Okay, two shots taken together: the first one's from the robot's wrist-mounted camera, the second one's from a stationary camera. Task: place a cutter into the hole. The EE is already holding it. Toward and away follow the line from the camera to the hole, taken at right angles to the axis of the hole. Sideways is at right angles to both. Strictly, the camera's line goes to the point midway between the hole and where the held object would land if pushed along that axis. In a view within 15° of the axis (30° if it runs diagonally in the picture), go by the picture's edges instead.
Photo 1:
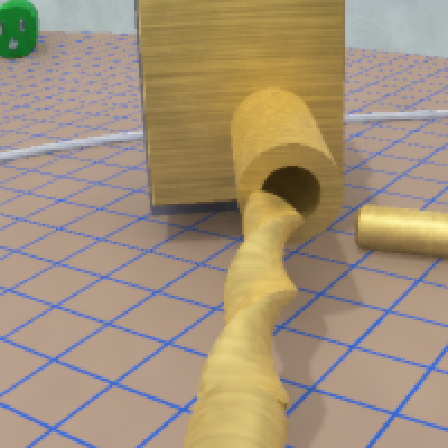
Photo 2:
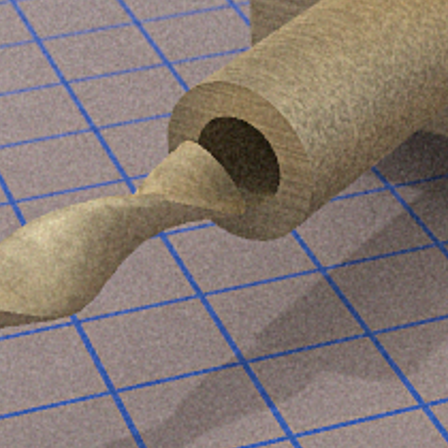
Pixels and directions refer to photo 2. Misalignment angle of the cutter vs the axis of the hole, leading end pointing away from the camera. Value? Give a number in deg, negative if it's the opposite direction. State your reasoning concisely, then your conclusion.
Leading end at (213, 177)
20 mm back along its center line: (85, 249)
If it were straight, that would be at (106, 256)
The difference has a component of 13.8 px away from the camera
At about 6.25 px/mm, that's 13.8 / 6.25 = 2.2 mm
Its rear end leans asin(2.2 / 20) = 6° that way, so its leading end points towards the camera
So: -6

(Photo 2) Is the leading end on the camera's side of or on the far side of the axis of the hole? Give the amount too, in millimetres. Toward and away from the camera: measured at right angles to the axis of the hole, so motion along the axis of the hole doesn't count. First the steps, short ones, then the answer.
Photo 2: leading end at (213, 177), hole at (238, 162)
Photo 1: leading end at (275, 209), hole at (290, 194)
Let g be the gap along the axis, d the offset away from photo 2's camera, and s the offset downward in photo 2
s ≈ -0.3 mm
In photo 2 it looks 3.3 mm out along the axis: 0.7 g + 0.72 d = 3.3
In photo 1 it looks -3.4 mm across the axis (right is positive): -0.87 d + 0.5 s = -3.4
Solving: g = 0.9 mm, d = 3.7 mm
So: 3.7 mm to the far side

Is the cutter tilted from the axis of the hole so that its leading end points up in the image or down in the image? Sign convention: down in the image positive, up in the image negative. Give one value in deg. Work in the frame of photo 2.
6
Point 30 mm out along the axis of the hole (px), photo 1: (310, 264)
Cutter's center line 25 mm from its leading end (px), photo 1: (264, 270)
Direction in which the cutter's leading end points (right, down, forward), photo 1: [0.00, -0.47, 0.88]
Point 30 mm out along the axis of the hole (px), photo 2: (73, 284)
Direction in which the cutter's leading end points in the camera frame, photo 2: [0.68, -0.36, 0.64]
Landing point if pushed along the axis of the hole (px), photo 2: (217, 174)
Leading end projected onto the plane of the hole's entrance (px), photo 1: (275, 208)
